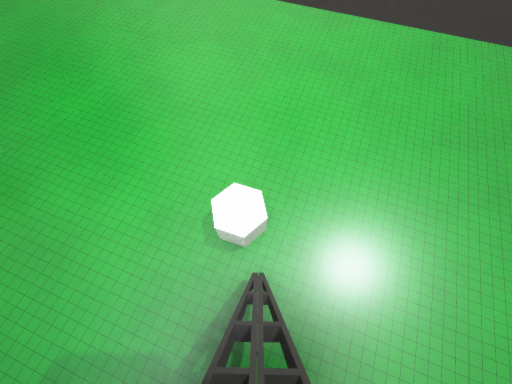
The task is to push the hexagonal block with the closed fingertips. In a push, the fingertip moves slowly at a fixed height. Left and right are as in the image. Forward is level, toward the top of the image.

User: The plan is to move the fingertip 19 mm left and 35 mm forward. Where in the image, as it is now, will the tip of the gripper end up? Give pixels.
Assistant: (232, 226)

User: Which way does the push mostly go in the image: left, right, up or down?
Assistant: up

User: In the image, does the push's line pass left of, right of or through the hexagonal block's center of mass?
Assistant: Left of it

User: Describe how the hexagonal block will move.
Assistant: It slides, and turns clockwise by about 15° (seen from above).

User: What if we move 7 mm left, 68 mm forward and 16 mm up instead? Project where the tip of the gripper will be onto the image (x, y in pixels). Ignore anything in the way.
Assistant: (248, 178)

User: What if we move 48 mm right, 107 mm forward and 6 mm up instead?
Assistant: (313, 145)
